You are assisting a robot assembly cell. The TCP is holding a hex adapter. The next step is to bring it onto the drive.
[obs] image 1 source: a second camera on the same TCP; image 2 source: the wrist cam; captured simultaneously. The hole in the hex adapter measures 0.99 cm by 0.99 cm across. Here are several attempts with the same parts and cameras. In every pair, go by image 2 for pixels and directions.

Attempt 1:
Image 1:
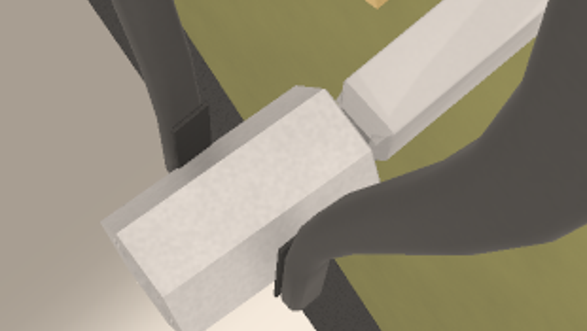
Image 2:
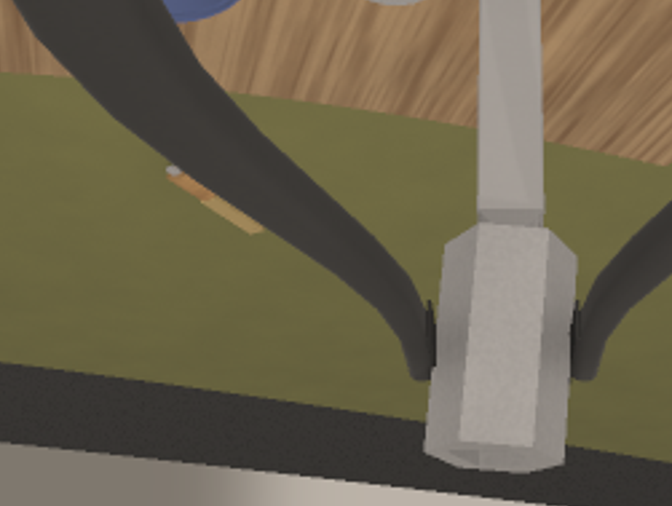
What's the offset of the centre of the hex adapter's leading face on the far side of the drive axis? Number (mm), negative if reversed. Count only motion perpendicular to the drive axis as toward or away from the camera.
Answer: 0.0
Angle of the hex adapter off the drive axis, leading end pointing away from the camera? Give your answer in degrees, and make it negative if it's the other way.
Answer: 0
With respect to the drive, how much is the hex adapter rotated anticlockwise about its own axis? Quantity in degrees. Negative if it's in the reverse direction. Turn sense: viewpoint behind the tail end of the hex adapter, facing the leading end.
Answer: 28
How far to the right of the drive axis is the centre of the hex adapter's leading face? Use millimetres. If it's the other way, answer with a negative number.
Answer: 0.1
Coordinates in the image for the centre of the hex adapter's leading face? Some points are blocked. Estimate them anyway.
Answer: x=511, y=248

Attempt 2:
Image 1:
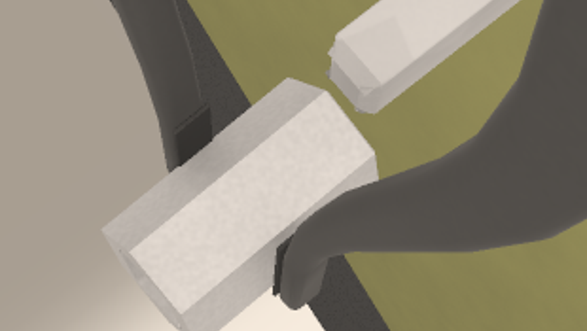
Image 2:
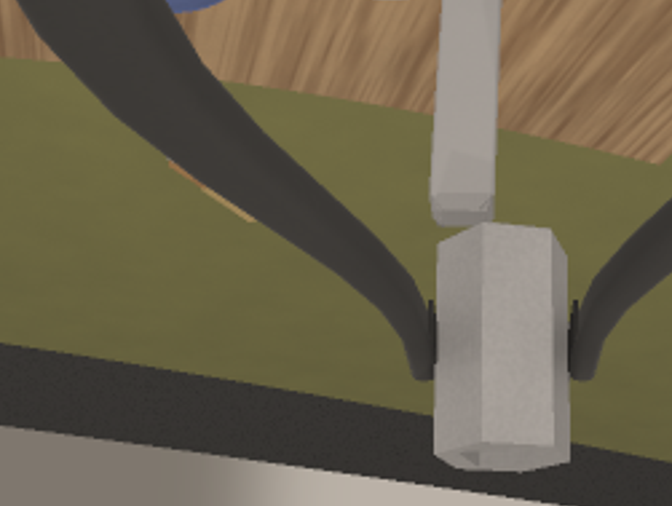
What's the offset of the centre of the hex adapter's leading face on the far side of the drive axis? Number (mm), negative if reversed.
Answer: -6.1
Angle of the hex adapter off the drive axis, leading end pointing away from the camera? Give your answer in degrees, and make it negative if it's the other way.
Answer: 0
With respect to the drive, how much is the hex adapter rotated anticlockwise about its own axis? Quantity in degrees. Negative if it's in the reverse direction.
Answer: 17
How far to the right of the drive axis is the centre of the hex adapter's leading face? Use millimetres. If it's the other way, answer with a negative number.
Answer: 6.3
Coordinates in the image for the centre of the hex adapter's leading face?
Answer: x=503, y=247

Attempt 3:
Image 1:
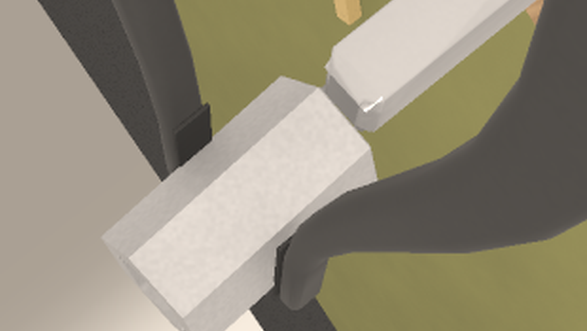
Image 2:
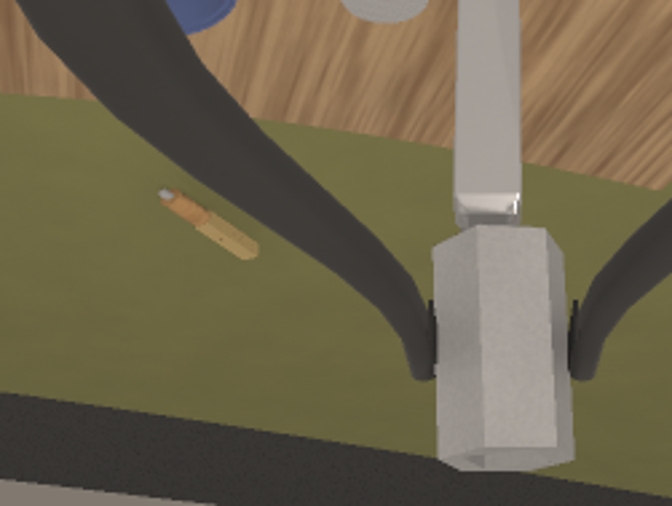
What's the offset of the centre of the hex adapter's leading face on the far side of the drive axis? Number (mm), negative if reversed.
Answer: 3.0
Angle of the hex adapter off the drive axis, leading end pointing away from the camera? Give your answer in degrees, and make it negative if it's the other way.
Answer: -4
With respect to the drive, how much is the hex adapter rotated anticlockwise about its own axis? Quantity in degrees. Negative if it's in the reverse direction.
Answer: 18
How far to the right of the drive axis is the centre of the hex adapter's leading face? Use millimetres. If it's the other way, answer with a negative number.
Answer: 1.6
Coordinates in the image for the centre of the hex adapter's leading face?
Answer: x=498, y=248

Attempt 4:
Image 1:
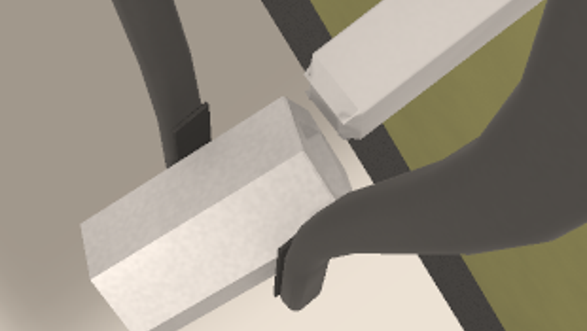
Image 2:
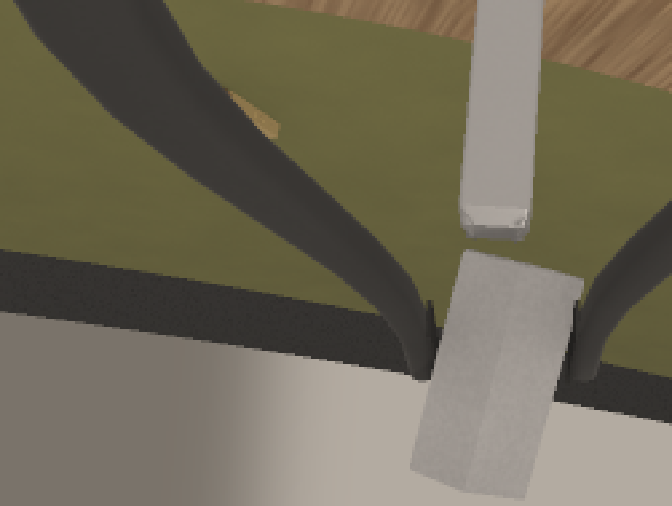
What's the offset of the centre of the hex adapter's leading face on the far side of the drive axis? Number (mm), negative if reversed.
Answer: 3.2
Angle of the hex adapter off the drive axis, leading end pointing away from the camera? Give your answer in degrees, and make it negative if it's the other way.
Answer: -19
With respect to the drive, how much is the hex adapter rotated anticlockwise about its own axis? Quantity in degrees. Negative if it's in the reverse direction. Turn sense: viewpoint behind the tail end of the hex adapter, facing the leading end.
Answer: 0
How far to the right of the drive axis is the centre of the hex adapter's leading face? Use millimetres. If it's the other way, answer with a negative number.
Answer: 4.5
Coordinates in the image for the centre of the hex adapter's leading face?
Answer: x=525, y=263

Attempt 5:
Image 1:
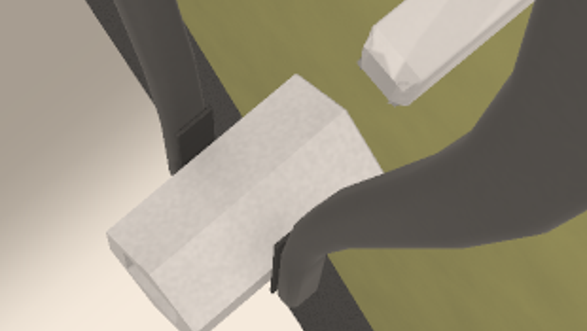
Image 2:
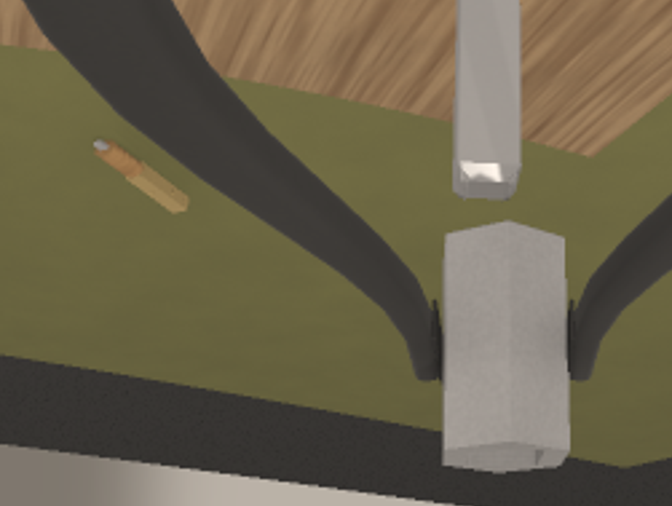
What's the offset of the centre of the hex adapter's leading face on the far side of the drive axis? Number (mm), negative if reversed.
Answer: -0.5
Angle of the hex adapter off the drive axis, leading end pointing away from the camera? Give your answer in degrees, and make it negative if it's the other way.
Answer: 0
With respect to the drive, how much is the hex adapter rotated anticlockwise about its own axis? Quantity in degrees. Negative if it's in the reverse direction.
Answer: 1
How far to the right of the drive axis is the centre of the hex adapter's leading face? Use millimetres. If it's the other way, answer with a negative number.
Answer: 2.4
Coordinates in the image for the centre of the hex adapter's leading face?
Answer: x=502, y=247

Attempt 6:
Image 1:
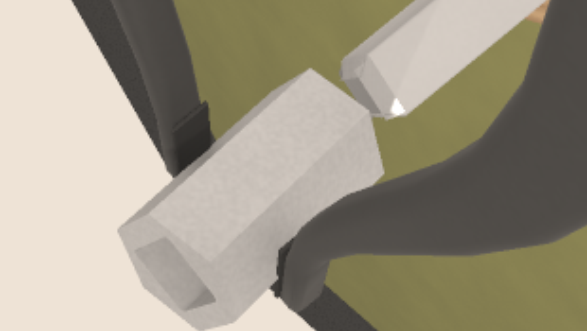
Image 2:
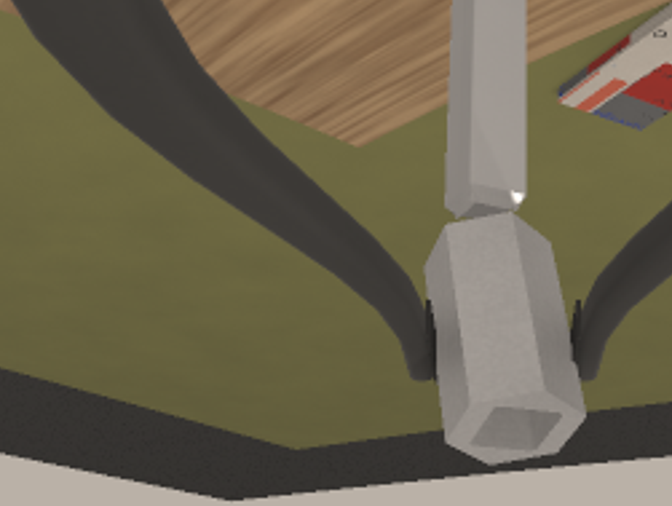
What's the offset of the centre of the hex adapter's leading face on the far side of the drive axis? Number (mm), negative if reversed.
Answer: 1.3
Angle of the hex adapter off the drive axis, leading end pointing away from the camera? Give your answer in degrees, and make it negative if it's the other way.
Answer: 18
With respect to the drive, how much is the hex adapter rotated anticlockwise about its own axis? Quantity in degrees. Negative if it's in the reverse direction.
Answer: 4
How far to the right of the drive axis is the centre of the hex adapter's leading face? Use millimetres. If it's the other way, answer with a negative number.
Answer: 0.4
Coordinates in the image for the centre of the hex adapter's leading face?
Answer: x=486, y=252
